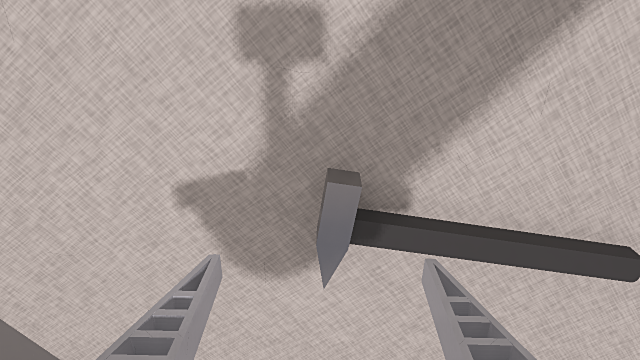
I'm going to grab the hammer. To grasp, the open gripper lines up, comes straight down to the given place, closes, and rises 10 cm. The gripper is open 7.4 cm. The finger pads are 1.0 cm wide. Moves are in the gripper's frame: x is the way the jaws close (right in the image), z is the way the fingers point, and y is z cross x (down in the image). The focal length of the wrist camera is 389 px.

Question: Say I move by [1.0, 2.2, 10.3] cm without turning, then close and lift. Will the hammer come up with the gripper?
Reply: Yes
